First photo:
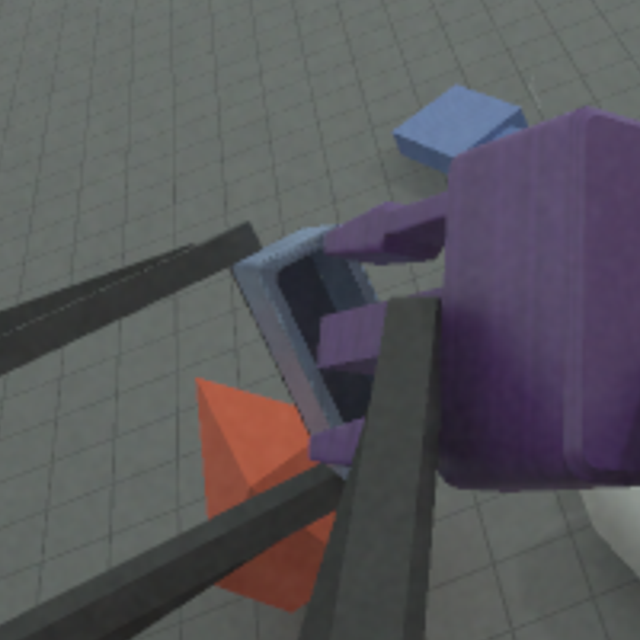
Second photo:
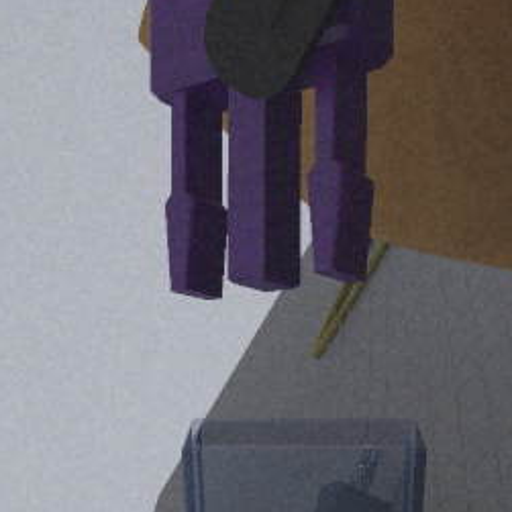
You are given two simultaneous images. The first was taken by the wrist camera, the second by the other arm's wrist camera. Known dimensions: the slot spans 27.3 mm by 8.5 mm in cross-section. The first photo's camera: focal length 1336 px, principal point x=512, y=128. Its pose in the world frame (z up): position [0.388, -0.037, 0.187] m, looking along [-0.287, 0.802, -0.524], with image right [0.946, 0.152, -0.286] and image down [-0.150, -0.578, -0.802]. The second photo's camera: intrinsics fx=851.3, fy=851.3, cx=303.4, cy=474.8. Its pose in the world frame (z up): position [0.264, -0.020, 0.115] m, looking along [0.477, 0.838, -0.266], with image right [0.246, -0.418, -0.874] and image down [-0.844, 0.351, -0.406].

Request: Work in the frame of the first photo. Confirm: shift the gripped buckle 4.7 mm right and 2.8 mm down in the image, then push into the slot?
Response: No. Swing the gripped buckle's back end 20° left and 9° down in the image, pivoting on its tip. Turn it 34° counterclockwise, as seen from its back end. Then make that move, and guide it straight in.
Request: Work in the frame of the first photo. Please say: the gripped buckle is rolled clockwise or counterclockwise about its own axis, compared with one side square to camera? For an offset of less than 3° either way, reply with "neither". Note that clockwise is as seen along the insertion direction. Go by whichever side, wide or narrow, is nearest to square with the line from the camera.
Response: clockwise
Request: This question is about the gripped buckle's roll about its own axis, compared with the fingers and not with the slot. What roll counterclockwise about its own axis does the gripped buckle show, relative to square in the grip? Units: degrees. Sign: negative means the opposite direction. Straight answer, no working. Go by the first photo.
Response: -3
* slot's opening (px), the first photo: x=354, y=359
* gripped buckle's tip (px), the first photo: x=347, y=347
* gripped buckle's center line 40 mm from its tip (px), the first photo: x=604, y=293
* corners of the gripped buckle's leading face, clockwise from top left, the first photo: x=325, y=230, x=384, y=242, x=370, y=466, x=307, y=460
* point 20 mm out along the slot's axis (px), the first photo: x=392, y=374
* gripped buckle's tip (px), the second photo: x=264, y=286
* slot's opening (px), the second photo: x=303, y=432
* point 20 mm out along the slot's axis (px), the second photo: x=303, y=276
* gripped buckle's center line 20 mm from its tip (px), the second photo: x=265, y=113
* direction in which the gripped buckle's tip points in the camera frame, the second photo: [-0.01, 1.00, 0.03]
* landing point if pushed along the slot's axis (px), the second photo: x=267, y=441
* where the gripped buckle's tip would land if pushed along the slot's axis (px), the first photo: x=315, y=336
